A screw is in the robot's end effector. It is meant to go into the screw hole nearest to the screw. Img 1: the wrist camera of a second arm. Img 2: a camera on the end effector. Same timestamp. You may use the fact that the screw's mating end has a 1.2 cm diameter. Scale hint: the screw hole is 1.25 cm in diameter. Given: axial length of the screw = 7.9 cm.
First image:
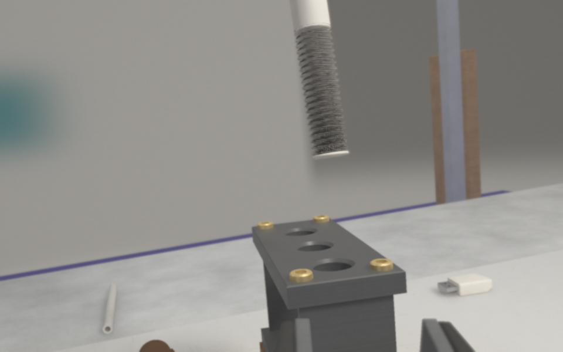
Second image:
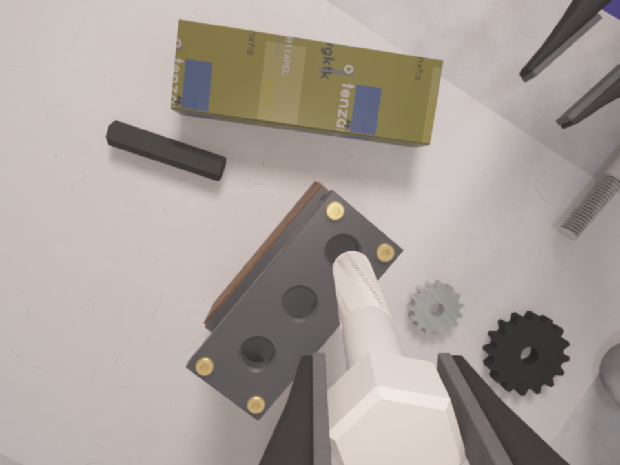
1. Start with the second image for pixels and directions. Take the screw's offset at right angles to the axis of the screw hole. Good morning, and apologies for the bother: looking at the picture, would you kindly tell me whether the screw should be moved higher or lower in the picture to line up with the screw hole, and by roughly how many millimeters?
Lower, by 1.1 mm
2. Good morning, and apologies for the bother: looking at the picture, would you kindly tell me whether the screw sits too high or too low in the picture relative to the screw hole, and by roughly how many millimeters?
Too high, by 1.1 mm
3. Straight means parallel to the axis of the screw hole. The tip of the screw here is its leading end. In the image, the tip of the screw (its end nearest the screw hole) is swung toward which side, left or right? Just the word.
right
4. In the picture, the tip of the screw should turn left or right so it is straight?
left
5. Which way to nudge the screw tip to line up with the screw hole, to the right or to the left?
right
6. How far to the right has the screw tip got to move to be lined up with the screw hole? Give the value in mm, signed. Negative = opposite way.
2.0
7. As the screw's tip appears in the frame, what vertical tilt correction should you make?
Tip tilted down
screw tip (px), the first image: (330, 156)
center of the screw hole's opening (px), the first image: (332, 264)
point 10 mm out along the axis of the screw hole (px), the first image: (329, 234)
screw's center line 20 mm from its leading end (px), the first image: (321, 93)
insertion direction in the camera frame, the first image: [0.08, 0.99, 0.12]
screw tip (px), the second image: (351, 268)
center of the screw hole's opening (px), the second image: (343, 252)
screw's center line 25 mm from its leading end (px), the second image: (360, 301)
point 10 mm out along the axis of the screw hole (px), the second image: (346, 257)
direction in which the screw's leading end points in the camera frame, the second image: [0.00, -0.26, 0.96]
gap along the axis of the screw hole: 34.5 mm
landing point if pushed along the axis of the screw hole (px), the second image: (337, 250)
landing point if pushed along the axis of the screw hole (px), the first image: (338, 263)
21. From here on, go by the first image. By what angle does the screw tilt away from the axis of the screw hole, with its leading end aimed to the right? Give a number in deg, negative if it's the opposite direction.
4
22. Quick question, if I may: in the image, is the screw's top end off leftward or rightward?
It is off 4° leftward.
